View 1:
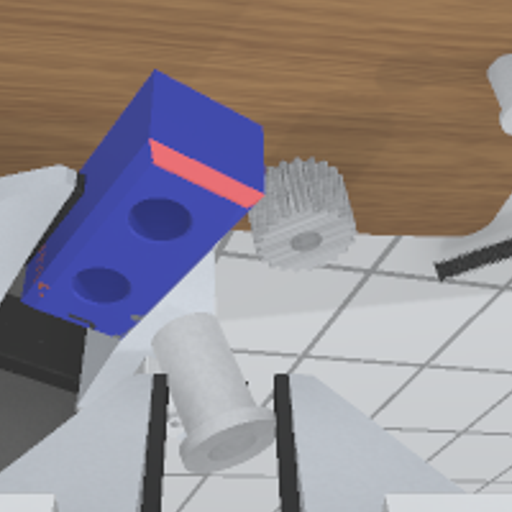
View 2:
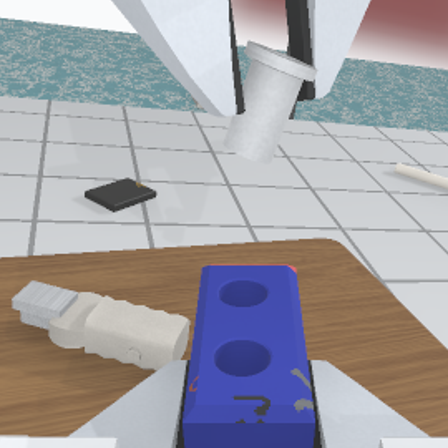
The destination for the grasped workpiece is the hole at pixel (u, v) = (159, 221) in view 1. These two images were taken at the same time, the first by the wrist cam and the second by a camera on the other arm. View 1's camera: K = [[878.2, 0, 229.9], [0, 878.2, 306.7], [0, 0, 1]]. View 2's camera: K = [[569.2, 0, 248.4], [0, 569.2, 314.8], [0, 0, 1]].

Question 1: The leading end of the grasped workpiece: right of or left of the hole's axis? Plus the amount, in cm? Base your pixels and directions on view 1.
Right, 0.46 cm
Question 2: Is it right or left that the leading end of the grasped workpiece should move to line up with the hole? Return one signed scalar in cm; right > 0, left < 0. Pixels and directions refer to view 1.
-0.46
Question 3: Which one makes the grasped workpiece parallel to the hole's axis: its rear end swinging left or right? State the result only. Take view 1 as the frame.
Left
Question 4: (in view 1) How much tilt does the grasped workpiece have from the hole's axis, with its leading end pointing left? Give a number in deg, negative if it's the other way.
22
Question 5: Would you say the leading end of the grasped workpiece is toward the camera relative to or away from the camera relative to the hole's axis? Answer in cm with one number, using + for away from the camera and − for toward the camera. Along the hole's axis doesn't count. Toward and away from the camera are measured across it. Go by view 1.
-0.64
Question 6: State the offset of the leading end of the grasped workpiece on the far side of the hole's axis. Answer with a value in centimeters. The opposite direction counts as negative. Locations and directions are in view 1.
-0.64
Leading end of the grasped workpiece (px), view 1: (185, 334)
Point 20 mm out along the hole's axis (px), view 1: (153, 320)
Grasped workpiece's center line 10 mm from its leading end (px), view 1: (210, 394)
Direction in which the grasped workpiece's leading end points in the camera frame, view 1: [-0.36, -0.79, 0.49]
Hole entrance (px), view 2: (243, 291)
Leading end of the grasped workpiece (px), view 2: (247, 152)
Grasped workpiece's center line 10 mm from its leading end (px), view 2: (266, 100)
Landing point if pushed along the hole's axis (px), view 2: (247, 271)
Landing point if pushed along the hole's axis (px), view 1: (190, 195)
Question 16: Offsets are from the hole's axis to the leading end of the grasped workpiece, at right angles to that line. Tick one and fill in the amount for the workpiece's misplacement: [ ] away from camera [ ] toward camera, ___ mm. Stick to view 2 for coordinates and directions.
Away from camera, 7.8 mm
